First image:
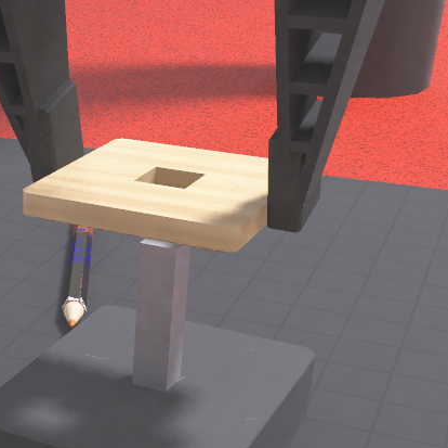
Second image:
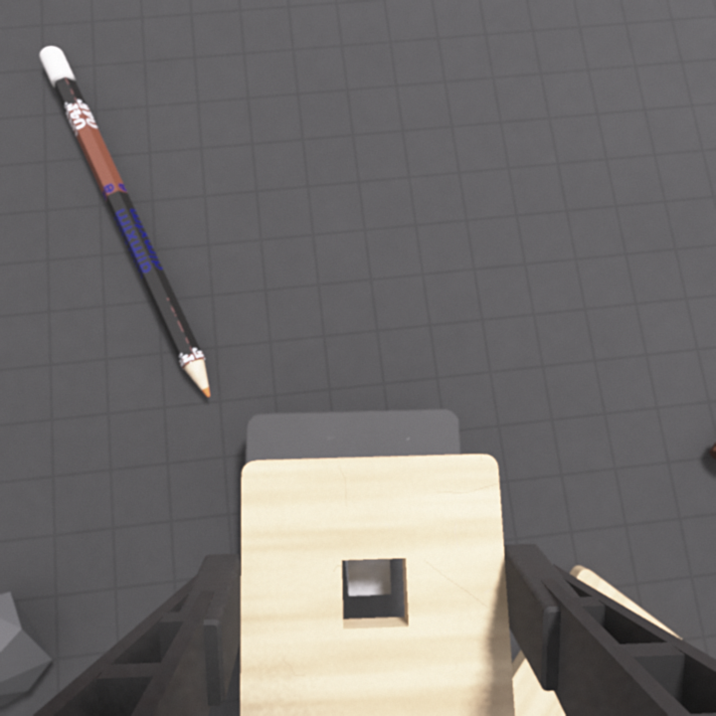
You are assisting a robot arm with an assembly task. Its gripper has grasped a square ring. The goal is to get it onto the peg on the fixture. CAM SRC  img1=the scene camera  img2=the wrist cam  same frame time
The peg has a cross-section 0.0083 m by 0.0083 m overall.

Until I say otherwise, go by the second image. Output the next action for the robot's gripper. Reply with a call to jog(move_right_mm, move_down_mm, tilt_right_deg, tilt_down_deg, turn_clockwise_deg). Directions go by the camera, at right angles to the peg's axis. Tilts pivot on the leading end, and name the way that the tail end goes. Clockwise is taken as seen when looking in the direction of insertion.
jog(0.0, -0.2, 0, 0, 0)

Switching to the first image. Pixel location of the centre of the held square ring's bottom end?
(168, 200)

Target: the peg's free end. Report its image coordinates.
(165, 239)

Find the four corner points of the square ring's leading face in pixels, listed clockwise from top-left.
(18, 215), (117, 158), (309, 187), (234, 255)

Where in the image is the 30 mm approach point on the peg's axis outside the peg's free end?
(175, 95)

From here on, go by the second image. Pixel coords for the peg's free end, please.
(369, 572)

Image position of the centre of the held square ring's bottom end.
(372, 585)

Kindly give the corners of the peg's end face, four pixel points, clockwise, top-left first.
(347, 551), (389, 550), (391, 594), (348, 595)

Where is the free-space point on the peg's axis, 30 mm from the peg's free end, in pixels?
(383, 624)

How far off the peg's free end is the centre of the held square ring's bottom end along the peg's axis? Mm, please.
8.6 mm

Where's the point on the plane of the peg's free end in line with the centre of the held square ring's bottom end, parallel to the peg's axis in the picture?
(369, 573)

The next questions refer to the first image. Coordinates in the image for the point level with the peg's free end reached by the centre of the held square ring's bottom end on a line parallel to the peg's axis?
(165, 240)

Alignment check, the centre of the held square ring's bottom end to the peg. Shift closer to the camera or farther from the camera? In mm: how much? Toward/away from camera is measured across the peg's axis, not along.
farther, 0.2 mm
